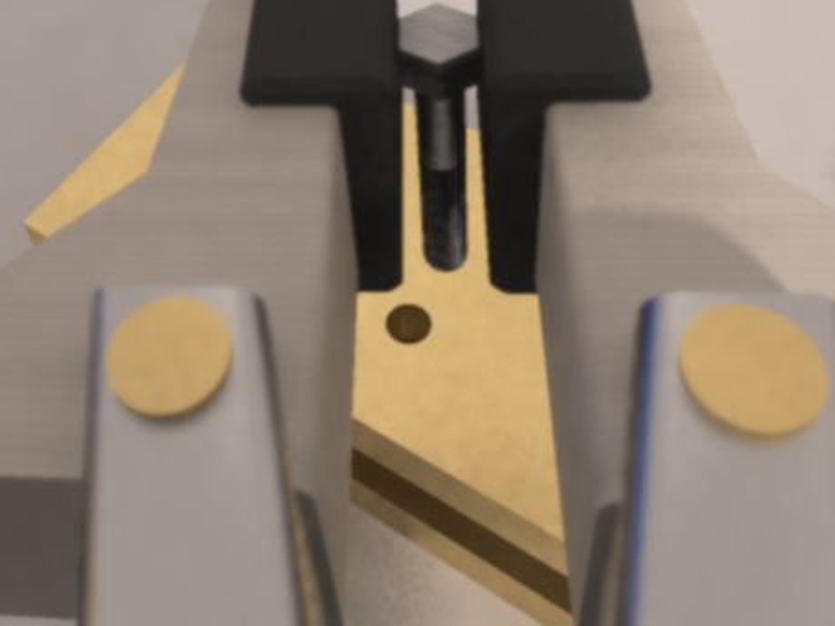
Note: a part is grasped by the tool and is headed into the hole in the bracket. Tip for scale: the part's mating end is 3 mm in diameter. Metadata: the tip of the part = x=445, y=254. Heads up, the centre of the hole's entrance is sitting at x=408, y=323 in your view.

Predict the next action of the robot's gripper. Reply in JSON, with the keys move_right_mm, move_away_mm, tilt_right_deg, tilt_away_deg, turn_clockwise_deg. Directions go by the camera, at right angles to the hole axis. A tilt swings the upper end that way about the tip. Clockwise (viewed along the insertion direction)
{"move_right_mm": -3.1, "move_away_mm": 12.2, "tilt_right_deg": 0, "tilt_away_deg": 1, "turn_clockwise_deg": 0}
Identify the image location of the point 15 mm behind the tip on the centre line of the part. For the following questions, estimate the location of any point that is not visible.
x=440, y=97
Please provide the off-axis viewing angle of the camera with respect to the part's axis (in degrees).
35 deg
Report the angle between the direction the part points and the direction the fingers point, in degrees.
91 deg
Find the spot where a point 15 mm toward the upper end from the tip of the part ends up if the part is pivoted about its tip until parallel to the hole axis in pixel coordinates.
x=440, y=94
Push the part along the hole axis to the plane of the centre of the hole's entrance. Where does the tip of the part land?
x=452, y=456
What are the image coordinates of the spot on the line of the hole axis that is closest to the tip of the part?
x=393, y=118
